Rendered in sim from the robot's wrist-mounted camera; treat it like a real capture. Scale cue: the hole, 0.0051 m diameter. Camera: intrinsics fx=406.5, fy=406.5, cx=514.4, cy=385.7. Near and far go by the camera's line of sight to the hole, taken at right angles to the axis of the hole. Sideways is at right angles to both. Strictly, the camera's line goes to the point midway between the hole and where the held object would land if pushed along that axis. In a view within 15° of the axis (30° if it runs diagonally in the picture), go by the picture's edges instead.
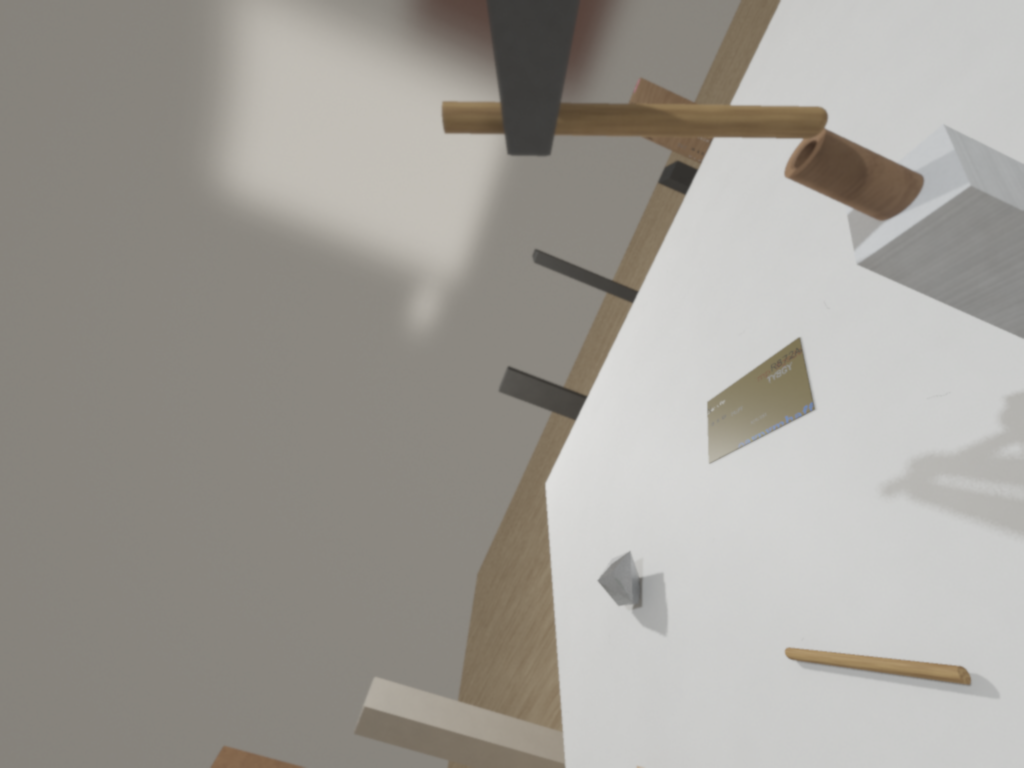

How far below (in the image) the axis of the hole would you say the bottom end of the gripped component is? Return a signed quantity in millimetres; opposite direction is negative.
-5
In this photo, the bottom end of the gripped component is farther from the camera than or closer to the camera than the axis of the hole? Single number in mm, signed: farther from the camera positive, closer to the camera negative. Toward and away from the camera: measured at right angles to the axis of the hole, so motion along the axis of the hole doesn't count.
-5
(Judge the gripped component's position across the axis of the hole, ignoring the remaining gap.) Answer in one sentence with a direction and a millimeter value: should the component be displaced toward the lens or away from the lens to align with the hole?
It should be displaced 5 mm away from the lens.
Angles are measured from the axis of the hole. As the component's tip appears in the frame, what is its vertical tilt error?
Tip tilted up
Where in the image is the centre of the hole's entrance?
[803, 153]
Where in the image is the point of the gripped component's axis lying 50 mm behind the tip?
[538, 119]
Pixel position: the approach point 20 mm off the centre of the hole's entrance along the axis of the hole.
[711, 110]
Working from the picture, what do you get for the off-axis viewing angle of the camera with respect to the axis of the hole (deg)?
66 deg
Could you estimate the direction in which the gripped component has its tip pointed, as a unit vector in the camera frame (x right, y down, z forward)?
[1.00, 0.03, -0.02]
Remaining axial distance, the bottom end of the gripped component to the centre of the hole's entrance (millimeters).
3 mm
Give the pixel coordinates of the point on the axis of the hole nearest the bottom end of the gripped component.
[792, 148]
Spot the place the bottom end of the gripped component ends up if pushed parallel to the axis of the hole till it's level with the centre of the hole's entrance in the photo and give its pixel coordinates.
[837, 129]
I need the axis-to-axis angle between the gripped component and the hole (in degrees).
20 deg
